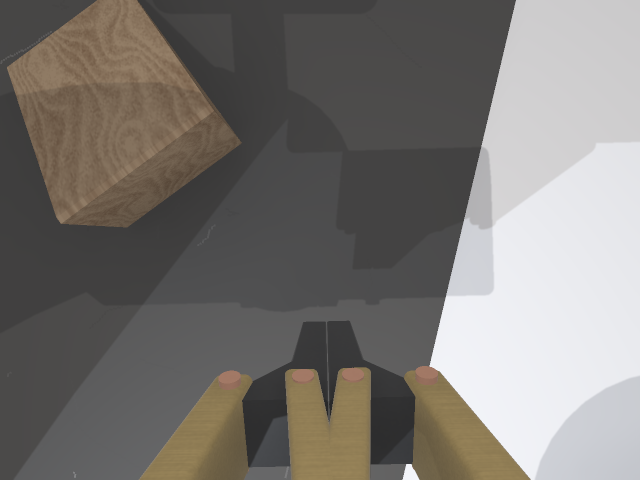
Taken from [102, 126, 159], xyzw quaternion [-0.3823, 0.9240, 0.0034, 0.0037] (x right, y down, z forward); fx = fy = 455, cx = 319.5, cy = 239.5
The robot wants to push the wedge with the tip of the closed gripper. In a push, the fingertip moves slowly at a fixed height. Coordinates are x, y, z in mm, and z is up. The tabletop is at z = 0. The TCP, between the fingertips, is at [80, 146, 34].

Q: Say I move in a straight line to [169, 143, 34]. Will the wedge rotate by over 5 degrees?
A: No.

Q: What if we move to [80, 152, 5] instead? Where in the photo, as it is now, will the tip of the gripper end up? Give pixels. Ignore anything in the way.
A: [314, 339]
